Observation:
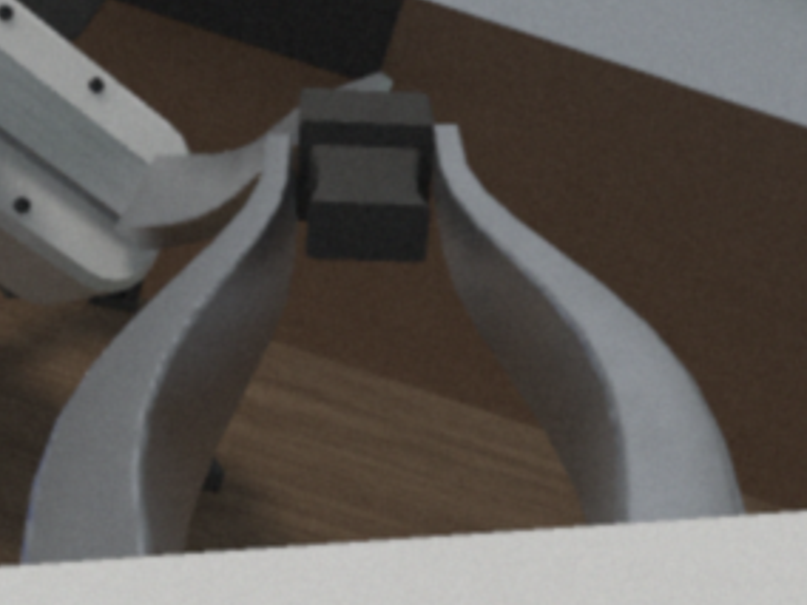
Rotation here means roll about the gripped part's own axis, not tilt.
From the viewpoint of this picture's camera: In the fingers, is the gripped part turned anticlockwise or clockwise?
Clockwise
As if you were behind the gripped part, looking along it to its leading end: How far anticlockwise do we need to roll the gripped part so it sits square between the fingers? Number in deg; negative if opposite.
6
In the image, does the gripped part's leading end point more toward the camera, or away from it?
Away
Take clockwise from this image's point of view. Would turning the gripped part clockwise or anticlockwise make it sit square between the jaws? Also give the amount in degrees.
6° anticlockwise
